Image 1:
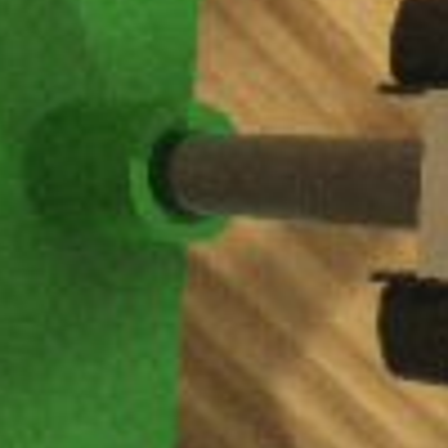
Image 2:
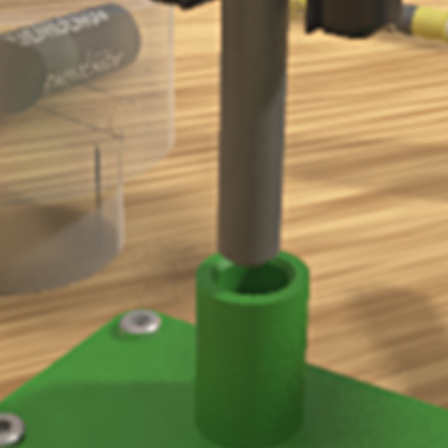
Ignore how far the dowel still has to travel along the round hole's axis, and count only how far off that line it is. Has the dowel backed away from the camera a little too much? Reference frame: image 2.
No
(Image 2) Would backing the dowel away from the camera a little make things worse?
No
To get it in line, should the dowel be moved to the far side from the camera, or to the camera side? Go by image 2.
To the far side from the camera, 1 mm.
